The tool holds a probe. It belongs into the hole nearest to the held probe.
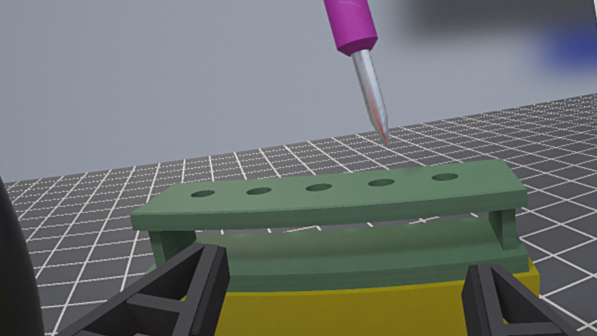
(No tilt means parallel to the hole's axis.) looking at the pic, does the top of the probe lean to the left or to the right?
left
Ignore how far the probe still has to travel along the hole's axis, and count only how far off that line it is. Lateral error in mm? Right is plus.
2.1 mm
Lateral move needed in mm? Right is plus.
-2.1 mm
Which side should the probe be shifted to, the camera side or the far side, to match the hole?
The far side, 3.1 mm.
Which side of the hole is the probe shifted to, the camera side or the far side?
The camera side, 3.1 mm.
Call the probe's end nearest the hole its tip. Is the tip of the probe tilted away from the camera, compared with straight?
No
